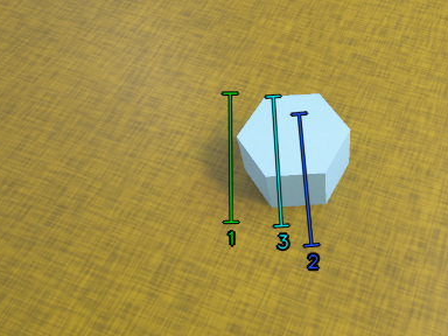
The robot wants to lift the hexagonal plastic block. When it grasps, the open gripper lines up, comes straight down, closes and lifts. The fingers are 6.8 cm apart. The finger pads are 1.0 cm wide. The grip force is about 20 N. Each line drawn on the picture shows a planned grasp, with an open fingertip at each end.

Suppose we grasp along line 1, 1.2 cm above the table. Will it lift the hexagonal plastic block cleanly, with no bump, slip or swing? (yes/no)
no
